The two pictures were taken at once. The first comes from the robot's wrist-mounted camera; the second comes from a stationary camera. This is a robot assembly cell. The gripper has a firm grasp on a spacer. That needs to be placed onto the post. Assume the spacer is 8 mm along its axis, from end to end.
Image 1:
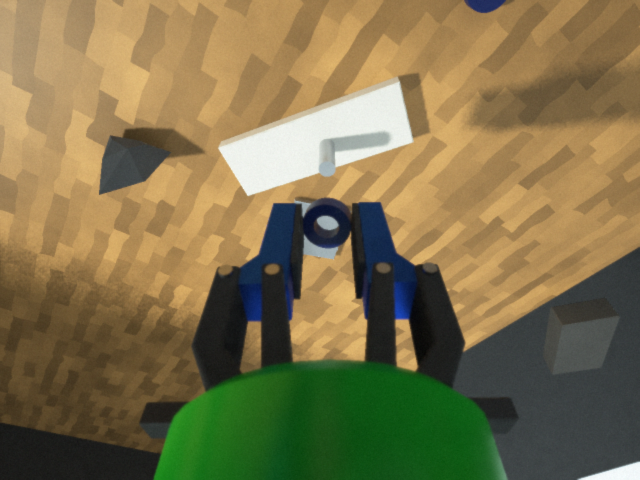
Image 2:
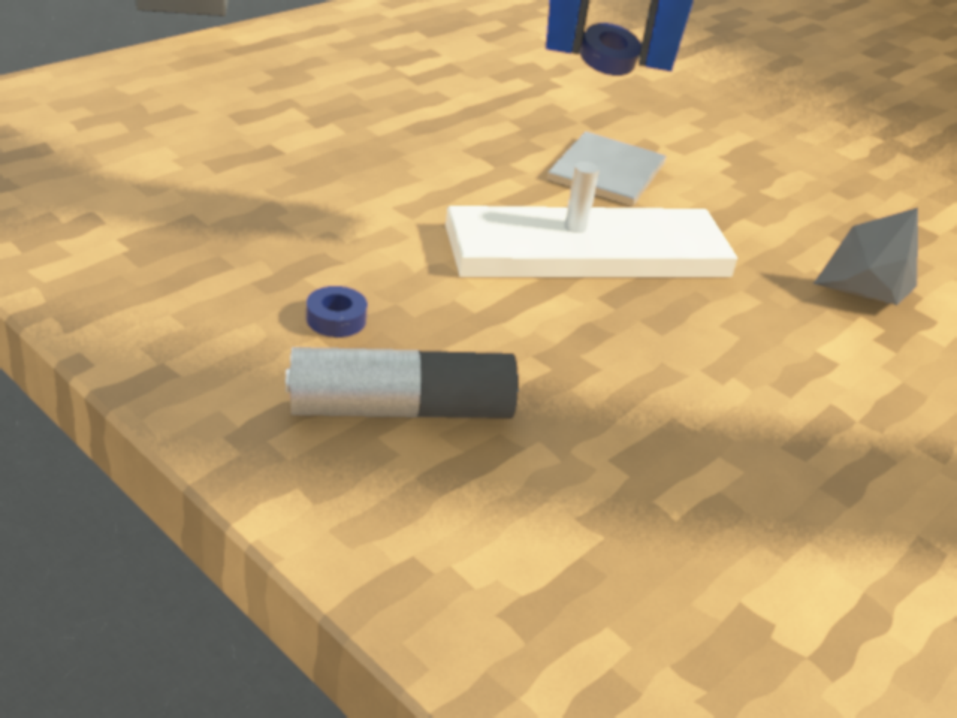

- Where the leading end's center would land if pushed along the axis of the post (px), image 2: (586, 167)
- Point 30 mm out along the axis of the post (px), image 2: (601, 93)
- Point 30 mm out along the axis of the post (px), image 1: (327, 202)

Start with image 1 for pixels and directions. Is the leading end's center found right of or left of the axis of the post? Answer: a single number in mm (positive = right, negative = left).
+0.4

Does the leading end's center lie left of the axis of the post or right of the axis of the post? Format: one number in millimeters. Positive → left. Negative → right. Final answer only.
-0.4
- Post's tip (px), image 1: (327, 169)
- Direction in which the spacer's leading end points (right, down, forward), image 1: [0.13, -0.49, 0.86]
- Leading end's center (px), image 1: (328, 219)
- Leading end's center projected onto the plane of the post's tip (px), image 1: (327, 168)
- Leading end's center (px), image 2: (607, 58)

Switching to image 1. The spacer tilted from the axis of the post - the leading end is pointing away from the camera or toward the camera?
Away

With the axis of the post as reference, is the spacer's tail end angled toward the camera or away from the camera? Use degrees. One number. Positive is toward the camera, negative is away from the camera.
+11
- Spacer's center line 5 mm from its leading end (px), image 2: (611, 46)

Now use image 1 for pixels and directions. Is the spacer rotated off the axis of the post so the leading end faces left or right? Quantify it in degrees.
Right, 8°
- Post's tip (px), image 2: (587, 167)

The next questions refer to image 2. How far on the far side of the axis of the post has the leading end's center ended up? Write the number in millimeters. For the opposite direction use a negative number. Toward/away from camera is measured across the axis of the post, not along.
-0.4
